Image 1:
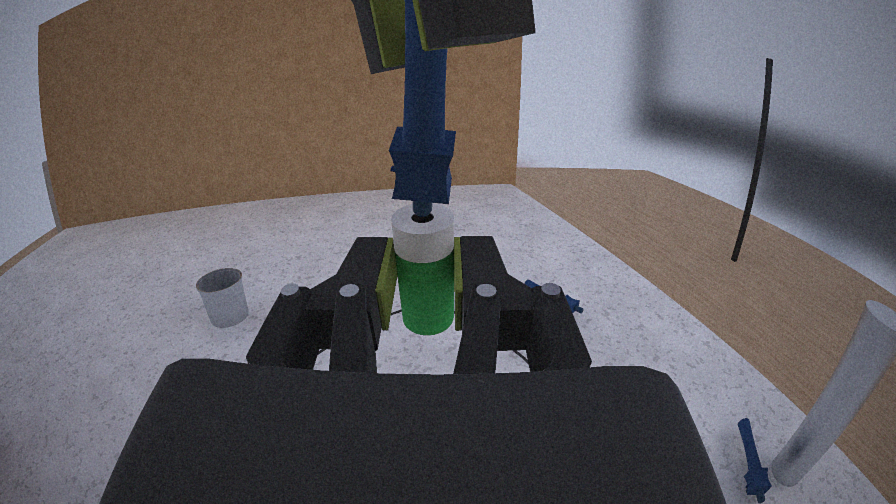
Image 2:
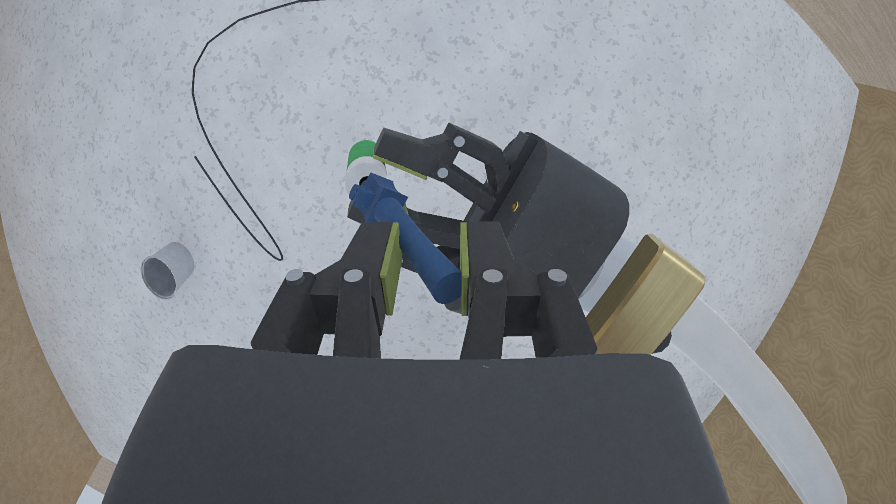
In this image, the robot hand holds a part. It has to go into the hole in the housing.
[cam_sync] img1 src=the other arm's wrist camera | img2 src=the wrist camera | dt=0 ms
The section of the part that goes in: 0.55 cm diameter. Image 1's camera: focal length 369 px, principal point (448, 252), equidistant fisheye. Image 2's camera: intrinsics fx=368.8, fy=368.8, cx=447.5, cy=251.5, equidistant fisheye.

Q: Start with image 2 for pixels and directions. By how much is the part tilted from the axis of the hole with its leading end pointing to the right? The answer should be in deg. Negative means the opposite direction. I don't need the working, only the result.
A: -16
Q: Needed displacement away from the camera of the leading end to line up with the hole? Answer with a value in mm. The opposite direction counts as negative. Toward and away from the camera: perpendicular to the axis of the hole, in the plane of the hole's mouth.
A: 0.0
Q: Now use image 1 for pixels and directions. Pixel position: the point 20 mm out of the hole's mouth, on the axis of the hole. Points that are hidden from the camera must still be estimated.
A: (419, 149)
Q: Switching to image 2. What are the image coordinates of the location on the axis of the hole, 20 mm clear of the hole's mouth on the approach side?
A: (367, 202)
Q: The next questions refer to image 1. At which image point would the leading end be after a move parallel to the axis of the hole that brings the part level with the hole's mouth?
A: (422, 217)
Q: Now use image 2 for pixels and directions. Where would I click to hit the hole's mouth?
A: (366, 183)
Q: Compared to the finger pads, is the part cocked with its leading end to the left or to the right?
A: Left
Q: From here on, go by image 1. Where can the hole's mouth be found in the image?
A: (422, 217)
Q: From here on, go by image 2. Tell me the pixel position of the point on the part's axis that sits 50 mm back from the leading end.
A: (418, 249)
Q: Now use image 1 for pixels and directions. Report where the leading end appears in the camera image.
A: (422, 210)
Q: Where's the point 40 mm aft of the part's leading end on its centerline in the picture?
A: (425, 76)
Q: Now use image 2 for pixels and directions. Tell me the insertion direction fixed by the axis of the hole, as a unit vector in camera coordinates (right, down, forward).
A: [-0.21, -0.51, 0.83]
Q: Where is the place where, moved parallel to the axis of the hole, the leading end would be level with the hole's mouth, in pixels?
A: (366, 183)
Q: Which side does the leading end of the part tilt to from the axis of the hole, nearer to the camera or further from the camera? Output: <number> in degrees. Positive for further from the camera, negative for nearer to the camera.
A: -3
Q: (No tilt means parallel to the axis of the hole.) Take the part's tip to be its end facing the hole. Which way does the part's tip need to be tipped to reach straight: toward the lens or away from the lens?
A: Away from the lens, by 3°.
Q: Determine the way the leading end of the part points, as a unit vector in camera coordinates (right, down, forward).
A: [-0.48, -0.52, 0.71]
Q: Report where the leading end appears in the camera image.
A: (366, 185)
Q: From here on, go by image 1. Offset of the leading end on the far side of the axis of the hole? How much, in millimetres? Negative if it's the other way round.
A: 0.0
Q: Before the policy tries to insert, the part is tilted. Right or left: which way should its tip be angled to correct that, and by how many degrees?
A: Right, 3 degrees
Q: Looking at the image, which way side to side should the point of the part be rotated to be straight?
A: Right
